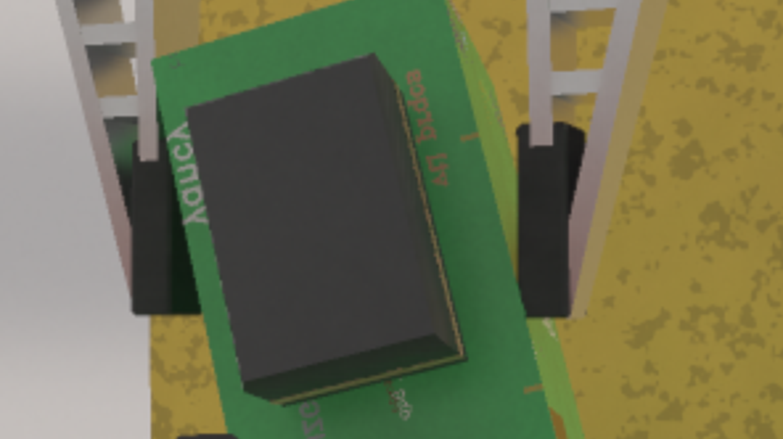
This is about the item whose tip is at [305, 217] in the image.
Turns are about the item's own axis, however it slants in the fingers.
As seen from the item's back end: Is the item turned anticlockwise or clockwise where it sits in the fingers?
clockwise
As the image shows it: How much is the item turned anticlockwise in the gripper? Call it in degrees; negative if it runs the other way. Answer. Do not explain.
16.0
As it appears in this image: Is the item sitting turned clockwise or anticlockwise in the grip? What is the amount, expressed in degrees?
anticlockwise, 16.0 degrees
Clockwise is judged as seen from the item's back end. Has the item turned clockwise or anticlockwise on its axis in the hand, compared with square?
clockwise
